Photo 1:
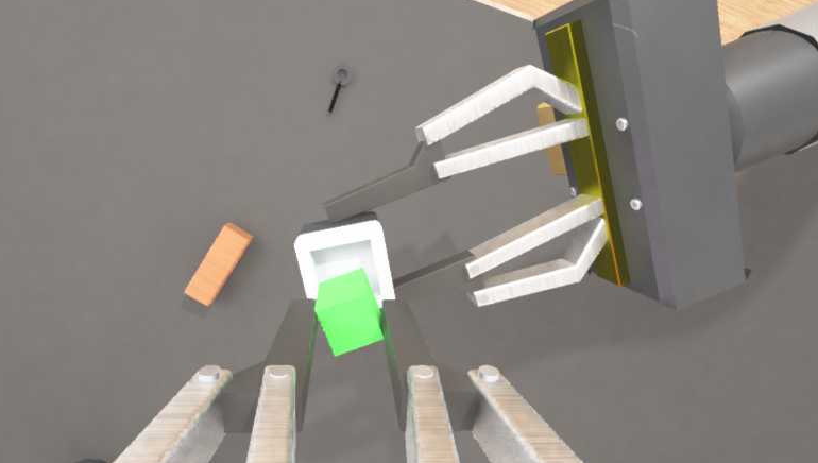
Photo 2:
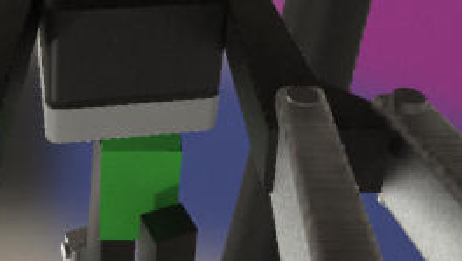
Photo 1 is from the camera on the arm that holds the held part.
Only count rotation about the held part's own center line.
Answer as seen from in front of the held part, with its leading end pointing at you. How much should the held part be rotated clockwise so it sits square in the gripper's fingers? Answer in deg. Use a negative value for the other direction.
-22
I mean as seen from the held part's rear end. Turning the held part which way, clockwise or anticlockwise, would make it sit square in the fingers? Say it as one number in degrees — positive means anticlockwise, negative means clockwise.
-22
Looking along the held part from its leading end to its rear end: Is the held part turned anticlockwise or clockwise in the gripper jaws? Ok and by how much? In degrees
22° clockwise
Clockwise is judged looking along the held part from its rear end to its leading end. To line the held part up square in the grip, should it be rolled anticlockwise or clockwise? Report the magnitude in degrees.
22° clockwise
